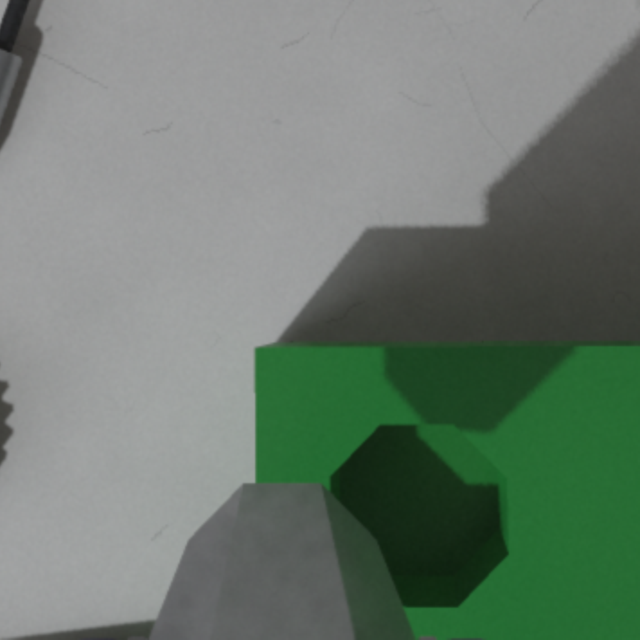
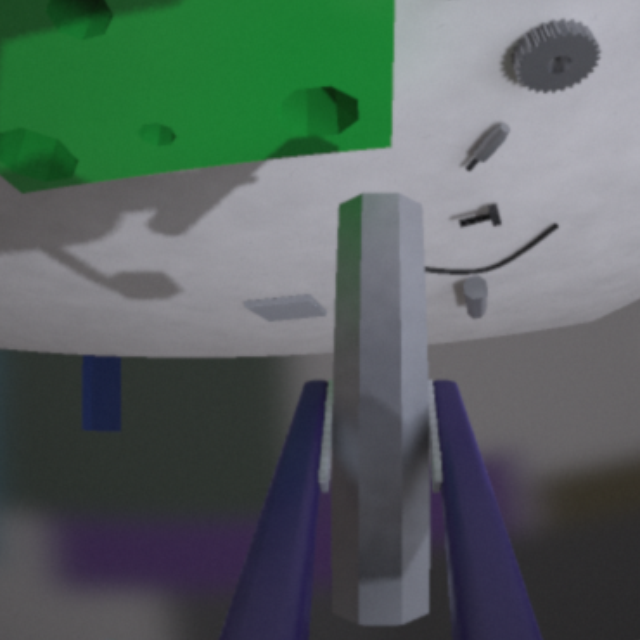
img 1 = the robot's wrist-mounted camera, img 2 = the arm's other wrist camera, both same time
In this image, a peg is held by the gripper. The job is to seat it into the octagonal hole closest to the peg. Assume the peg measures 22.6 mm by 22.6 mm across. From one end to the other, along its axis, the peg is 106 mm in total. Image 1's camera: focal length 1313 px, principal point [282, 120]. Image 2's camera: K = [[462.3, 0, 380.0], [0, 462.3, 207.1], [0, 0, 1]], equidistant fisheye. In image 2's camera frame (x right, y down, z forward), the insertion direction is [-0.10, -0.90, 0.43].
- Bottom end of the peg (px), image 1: [282, 579]
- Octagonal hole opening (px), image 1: [418, 515]
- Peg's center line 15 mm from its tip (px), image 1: [282, 608]
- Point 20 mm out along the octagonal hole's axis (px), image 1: [418, 538]
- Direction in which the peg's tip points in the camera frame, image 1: [0.00, 0.14, 0.99]
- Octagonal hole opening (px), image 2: [318, 113]
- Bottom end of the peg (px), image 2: [380, 211]
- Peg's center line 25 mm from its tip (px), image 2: [380, 299]
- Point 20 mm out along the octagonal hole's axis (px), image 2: [320, 166]
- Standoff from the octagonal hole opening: 37.8 mm
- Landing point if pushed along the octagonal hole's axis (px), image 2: [368, 105]
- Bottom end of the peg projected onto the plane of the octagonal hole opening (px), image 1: [308, 527]
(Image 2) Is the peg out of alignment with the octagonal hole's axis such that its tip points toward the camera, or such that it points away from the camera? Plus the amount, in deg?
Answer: 0 degrees
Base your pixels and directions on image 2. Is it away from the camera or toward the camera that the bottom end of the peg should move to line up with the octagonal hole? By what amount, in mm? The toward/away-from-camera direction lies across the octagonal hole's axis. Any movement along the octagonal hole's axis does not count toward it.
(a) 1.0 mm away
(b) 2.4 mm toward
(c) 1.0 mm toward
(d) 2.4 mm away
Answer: d
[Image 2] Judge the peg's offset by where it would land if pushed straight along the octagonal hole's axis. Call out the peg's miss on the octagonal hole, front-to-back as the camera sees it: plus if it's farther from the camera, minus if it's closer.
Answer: -2.4 mm
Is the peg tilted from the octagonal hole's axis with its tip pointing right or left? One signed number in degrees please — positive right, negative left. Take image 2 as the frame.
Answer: 6
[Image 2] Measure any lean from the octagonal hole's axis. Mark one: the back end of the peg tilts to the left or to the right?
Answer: left
